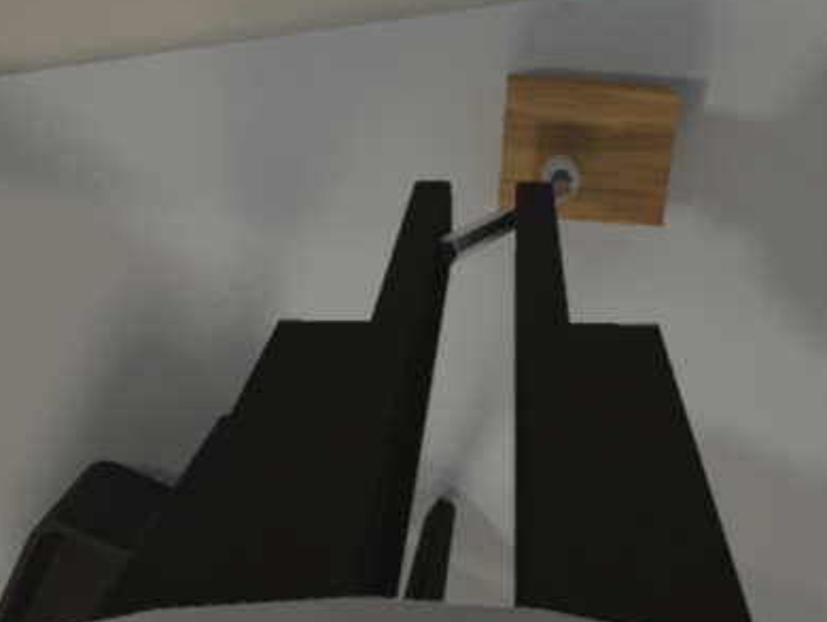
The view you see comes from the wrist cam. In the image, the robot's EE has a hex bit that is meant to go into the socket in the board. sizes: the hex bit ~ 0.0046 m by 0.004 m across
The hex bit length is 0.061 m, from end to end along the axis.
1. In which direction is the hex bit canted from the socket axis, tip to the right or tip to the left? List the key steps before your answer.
Tip at (563, 190)
50 mm back along its center line: (474, 236)
If it were straight, that would be at (581, 257)
The difference has a component of 105.9 px to the left
At about 5.85 px/mm, that's 105.9 / 5.85 = 18.1 mm
Its rear end leans asin(18.1 / 50) = 21° that way, so its tip points to the right
Answer: Right

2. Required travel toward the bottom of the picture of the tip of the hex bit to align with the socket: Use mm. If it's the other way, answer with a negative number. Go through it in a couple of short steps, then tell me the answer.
Tip at (563, 190), socket at (561, 179)
Gap along the axis ≈ 11.9 mm
Pushed straight in, it lands at (560, 178)
Its miss has a component of 0.7 px toward the top of the picture
Scale that way ≈ 4.11 px/mm
Offset = 0.7 / 4.11 = 0.2 mm
Answer: 0.2

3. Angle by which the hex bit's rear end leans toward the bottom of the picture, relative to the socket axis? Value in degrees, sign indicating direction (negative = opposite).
-3

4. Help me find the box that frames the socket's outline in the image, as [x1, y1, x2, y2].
[550, 169, 571, 189]

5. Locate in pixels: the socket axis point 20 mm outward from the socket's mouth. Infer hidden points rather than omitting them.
(566, 199)

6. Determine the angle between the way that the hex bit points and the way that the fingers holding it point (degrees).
23°
